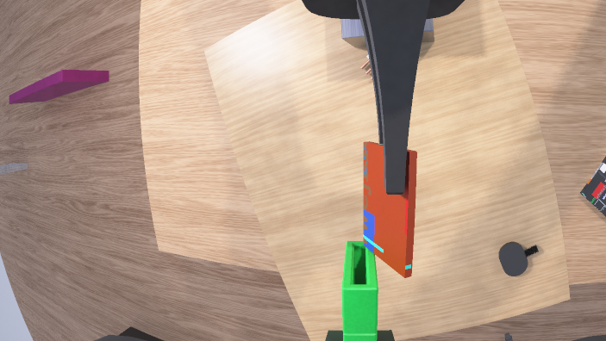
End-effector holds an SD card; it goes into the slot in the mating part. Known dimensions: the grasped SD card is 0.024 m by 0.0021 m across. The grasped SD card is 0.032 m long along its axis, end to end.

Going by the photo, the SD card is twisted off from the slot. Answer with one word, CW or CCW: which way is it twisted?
CCW

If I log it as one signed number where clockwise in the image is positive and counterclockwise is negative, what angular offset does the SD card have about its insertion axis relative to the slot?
-25°

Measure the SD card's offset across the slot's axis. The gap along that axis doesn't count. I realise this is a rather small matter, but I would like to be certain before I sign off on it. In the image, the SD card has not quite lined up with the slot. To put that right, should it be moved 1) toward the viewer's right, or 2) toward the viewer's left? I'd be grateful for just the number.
2

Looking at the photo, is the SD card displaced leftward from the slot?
No

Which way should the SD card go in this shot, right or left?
It should go left.

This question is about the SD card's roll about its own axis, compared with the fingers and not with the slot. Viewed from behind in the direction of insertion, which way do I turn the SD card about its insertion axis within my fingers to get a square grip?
Clockwise
